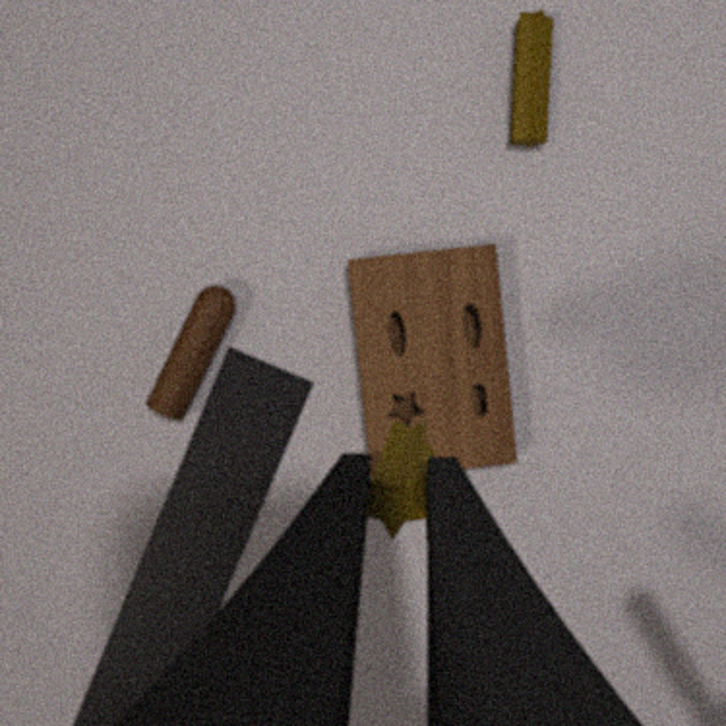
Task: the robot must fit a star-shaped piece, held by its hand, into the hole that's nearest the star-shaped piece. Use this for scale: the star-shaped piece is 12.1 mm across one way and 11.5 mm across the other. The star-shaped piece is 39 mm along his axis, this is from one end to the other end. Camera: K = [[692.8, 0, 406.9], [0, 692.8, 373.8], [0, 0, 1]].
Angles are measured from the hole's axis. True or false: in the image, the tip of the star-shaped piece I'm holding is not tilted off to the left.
True

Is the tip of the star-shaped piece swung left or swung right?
It's swung right.

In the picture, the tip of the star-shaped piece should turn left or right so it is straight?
left

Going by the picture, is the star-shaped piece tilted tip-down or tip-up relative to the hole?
tip-up

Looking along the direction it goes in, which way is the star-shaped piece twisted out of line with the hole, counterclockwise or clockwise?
It's twisted 9° clockwise out of line.

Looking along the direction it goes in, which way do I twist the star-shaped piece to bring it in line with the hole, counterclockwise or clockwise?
Twist it 9° counterclockwise.

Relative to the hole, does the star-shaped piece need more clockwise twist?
No.
